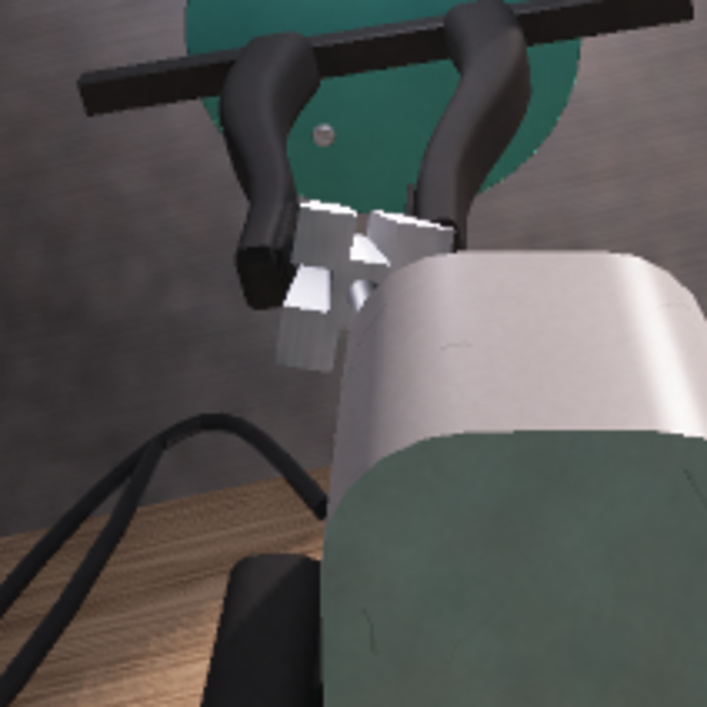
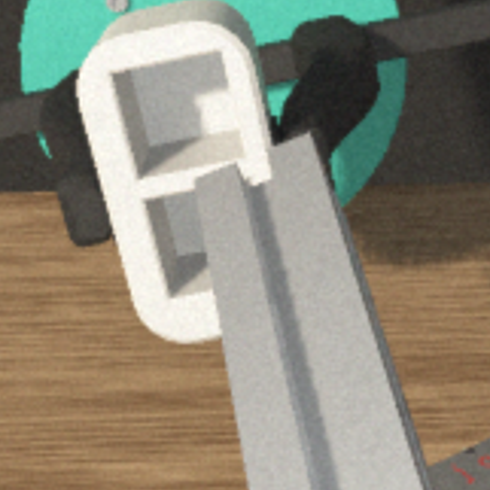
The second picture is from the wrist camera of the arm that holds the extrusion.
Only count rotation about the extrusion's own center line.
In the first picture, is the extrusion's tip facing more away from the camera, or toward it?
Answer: toward
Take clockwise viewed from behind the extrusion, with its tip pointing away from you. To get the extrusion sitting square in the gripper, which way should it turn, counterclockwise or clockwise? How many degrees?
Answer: clockwise, 18 degrees
